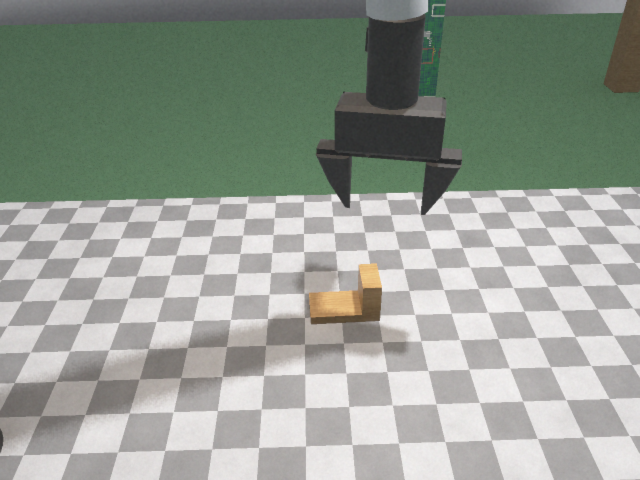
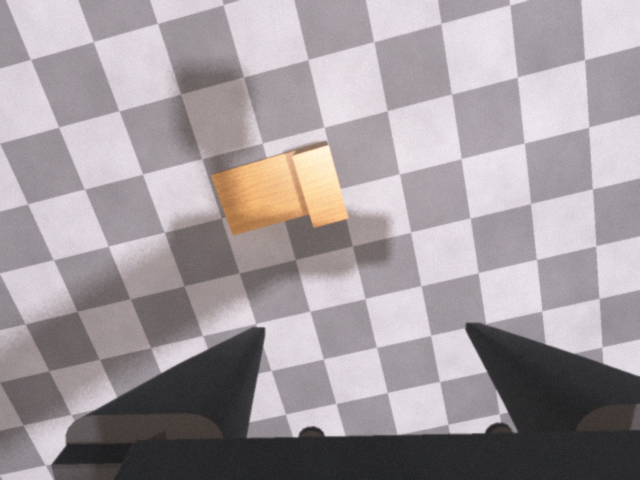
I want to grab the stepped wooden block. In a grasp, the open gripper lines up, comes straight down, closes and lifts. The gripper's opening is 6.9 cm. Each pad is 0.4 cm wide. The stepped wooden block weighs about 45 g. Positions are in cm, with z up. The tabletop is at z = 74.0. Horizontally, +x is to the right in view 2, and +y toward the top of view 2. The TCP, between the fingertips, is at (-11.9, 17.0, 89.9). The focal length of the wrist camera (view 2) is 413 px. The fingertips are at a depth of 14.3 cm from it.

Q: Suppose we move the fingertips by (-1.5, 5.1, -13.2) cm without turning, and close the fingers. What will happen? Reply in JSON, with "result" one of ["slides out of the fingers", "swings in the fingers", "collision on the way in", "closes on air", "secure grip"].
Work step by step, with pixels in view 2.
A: Open fingertips: (264, 150) and (376, 148)
Their height above the table: 2.6 cm
Way in: clear.
The fingers overlap it by 2.4 cm from their tips.
Width at the pads: 2.2 cm
Once gripped, the pads press on it about 5° from head-on.
Weight: about 45 g
Center of mass: (298, 185), 2.5 cm horizontally from the middle of where it's gripped
The pads can hold that.
Answer: {"result": "secure grip"}

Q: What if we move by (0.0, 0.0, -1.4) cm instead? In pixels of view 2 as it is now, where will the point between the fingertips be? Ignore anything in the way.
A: (361, 310)

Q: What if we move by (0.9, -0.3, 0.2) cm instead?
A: (391, 340)

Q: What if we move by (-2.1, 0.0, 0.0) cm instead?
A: (305, 329)

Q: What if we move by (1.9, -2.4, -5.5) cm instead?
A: (390, 317)

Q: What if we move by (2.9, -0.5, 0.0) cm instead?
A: (446, 341)

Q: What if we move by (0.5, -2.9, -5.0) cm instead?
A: (363, 332)

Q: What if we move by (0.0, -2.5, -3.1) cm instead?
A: (355, 344)
